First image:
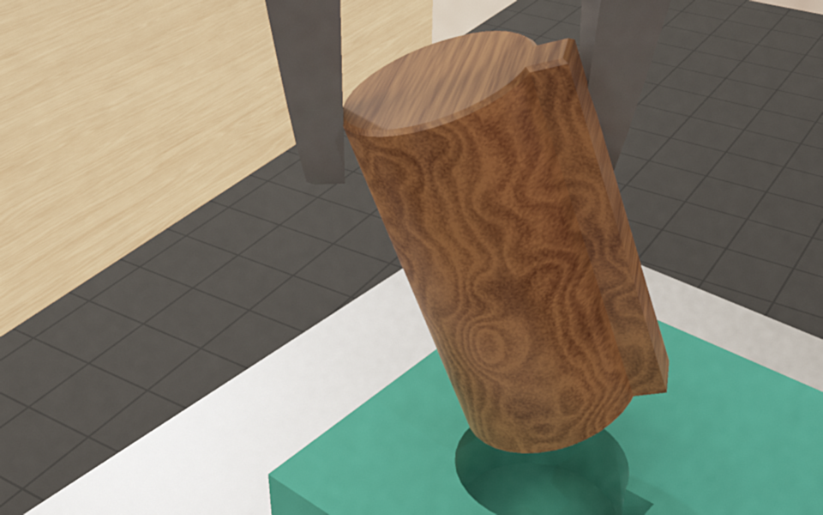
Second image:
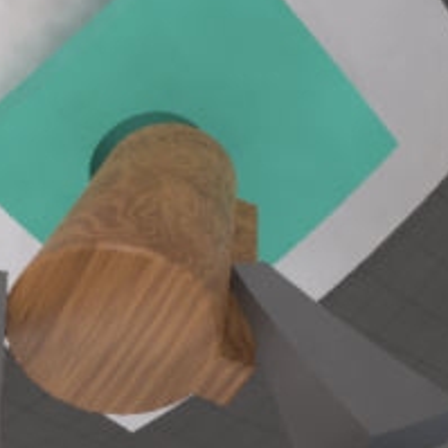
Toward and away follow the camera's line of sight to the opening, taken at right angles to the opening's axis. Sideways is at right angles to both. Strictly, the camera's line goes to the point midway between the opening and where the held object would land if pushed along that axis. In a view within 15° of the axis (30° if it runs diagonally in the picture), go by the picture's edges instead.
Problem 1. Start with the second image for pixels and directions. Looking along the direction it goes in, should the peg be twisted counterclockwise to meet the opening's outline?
No.
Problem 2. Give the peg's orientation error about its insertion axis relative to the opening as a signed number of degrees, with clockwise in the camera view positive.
-26°
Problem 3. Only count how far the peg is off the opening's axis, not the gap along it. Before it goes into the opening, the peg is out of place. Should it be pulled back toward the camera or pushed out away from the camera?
Pushed out
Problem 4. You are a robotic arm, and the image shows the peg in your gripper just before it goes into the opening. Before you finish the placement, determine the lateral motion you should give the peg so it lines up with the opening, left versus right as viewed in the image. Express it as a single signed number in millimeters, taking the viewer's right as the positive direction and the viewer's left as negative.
-2.5 mm
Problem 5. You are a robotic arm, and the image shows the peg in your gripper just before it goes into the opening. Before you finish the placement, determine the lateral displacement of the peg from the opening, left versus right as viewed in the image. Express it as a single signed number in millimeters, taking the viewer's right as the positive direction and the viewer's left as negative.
+2.5 mm
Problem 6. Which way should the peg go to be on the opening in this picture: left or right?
left
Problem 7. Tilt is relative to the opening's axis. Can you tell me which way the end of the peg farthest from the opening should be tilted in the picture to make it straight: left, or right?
Right
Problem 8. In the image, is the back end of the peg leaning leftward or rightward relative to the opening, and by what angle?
Leftward, 16°
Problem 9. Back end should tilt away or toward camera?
away
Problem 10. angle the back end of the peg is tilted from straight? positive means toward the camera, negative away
+13°
